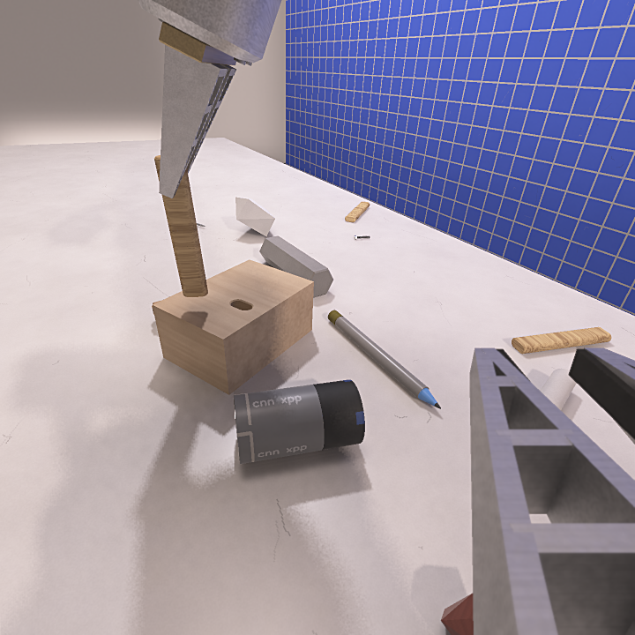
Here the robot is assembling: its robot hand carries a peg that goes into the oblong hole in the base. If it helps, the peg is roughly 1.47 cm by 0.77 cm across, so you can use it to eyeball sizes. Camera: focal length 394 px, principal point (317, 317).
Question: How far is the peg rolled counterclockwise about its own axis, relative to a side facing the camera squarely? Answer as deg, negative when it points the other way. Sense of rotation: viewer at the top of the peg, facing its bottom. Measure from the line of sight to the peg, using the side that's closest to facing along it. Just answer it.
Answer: -16
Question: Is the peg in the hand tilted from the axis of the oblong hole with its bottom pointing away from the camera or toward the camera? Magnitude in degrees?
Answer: Away, 1°
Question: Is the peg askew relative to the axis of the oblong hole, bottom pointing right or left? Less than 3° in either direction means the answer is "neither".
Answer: neither
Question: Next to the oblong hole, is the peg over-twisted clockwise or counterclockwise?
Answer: counterclockwise
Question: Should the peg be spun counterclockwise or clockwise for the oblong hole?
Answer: Clockwise
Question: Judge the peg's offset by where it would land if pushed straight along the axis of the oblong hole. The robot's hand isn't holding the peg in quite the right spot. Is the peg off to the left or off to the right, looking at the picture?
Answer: It's off to the left.
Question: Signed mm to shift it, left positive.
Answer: -26.1 mm
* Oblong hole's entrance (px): (241, 304)
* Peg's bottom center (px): (195, 294)
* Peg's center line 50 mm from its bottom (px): (180, 212)
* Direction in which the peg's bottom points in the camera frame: [0.00, 0.83, 0.55]
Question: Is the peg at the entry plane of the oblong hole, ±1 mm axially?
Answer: No
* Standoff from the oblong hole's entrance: 9.5 mm
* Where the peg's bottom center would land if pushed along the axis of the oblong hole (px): (197, 308)
